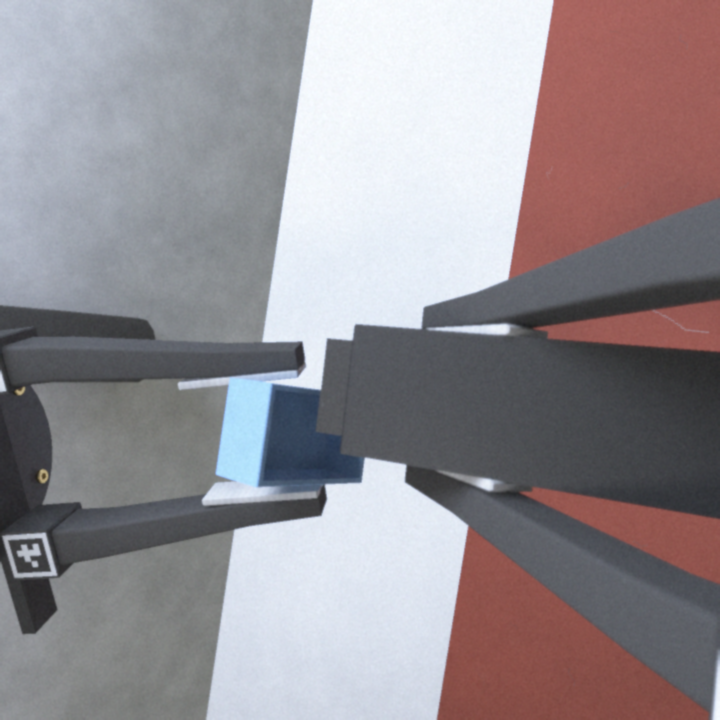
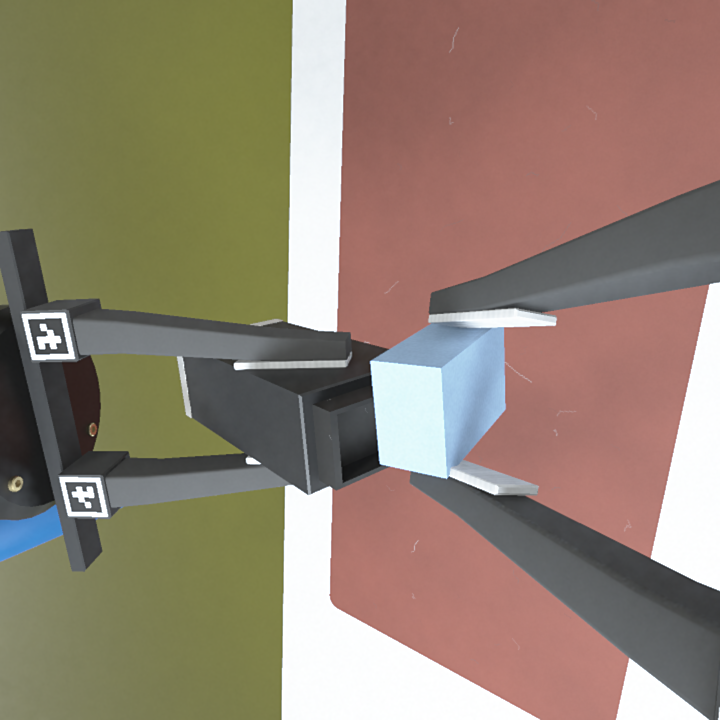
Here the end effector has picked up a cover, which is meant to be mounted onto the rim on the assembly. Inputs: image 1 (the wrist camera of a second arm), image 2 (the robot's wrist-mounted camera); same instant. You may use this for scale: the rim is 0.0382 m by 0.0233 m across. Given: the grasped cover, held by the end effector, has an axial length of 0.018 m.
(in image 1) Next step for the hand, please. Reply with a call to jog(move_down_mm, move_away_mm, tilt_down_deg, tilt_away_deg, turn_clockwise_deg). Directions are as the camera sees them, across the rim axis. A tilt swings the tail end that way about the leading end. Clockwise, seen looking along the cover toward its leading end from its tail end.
jog(-15.5, -4.4, 1, -19, 2)
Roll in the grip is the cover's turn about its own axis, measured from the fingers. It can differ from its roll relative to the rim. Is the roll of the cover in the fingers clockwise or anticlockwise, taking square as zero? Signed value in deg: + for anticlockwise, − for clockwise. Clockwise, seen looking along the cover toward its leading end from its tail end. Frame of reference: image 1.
22
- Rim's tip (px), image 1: (350, 386)
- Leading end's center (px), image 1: (321, 437)
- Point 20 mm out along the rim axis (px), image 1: (288, 378)
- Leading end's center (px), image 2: (413, 383)
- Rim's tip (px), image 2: (386, 431)
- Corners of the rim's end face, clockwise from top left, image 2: (329, 412), (431, 376), (433, 447), (336, 490)
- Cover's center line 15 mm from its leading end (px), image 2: (465, 390)
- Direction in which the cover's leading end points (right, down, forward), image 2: [-0.84, -0.08, 0.53]
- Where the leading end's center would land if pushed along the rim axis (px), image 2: (392, 376)
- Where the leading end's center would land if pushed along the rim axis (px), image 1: (349, 442)
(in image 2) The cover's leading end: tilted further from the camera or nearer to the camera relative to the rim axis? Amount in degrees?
Nearer, 16 deg
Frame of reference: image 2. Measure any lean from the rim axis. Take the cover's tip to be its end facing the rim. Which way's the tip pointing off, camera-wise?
Toward the camera.
